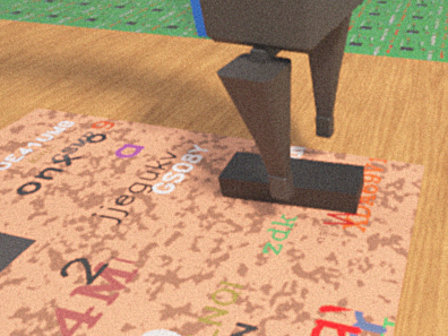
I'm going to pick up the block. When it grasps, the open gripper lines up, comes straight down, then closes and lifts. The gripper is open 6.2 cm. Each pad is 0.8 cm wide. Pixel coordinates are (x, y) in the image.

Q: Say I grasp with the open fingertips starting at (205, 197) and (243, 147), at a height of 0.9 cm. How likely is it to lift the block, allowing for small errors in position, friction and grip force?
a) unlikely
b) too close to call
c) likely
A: b
